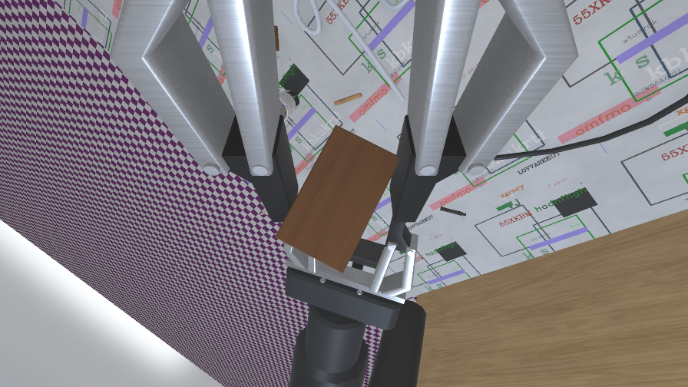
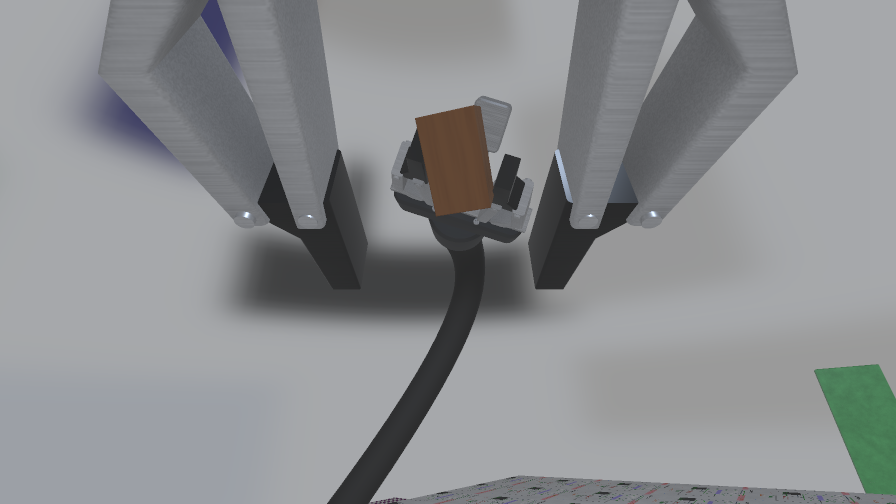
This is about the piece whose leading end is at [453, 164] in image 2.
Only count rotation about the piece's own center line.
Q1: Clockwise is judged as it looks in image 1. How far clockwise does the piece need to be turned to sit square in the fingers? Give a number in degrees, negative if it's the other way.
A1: -27.4
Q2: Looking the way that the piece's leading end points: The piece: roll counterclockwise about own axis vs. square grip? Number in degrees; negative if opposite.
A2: -27.4
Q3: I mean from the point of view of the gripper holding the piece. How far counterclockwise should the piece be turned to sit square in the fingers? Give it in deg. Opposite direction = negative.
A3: +27.4
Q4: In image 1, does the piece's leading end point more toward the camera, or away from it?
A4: away
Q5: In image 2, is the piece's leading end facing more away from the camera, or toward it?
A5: toward
